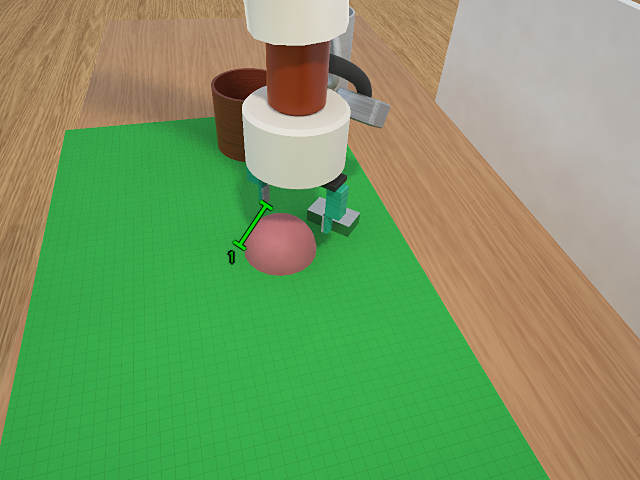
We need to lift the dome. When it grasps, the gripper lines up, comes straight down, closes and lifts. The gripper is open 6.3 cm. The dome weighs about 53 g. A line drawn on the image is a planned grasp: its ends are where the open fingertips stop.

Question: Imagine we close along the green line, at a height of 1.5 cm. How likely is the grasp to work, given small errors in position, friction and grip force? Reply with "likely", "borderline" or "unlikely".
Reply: unlikely
